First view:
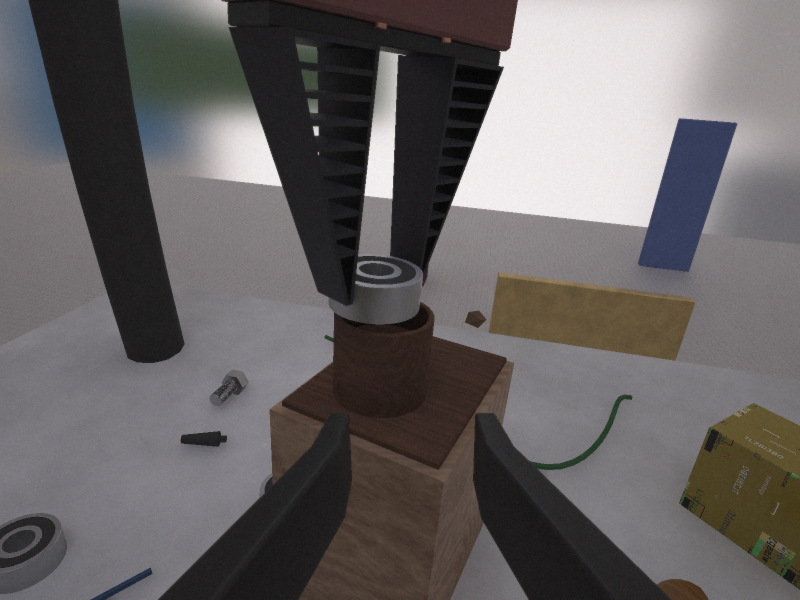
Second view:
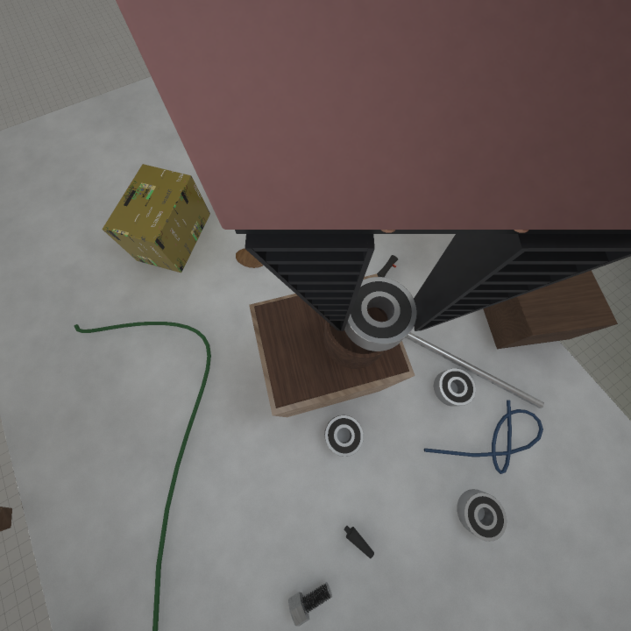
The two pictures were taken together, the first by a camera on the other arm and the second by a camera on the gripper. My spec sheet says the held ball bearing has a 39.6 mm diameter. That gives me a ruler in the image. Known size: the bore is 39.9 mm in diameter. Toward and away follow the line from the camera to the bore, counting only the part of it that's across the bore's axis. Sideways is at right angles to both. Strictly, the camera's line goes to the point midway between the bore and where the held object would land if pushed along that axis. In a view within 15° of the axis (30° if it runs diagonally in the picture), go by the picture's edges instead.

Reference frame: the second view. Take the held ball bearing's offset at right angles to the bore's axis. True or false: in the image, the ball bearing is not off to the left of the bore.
True
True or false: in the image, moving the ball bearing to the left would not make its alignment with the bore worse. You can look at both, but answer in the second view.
True
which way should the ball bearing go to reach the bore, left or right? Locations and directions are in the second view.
left
